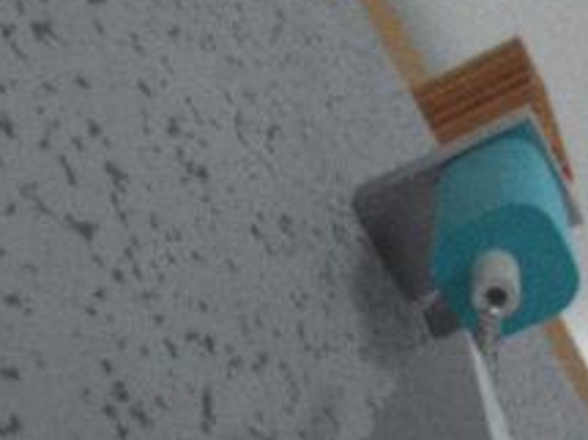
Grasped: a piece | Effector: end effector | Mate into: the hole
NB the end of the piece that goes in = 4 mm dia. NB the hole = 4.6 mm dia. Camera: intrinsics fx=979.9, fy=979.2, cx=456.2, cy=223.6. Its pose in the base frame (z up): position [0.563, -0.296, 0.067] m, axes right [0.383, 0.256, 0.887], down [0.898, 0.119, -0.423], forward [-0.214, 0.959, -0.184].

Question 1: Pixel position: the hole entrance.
[495, 297]
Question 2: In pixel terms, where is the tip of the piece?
[487, 317]
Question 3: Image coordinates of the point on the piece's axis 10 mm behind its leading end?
[485, 339]
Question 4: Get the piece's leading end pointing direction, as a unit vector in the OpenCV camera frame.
[0.06, -0.24, 0.97]
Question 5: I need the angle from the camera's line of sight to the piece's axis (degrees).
20
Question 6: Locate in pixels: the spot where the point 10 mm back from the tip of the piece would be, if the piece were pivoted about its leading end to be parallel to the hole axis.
[488, 346]
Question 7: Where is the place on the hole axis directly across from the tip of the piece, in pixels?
[497, 367]
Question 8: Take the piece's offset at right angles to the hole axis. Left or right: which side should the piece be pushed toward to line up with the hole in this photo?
right
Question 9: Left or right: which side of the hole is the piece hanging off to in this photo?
left
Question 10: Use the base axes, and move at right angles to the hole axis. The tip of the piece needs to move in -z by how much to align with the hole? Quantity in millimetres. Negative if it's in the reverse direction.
2.6
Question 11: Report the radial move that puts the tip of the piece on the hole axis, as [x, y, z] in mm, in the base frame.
[7.7, 4.6, -2.6]
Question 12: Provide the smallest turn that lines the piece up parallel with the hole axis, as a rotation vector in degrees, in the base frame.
[1, 1, 7]
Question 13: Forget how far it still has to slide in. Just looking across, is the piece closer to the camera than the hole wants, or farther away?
closer
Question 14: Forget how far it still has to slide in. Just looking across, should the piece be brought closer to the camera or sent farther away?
farther away
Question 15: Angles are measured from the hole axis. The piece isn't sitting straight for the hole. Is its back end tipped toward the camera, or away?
Toward
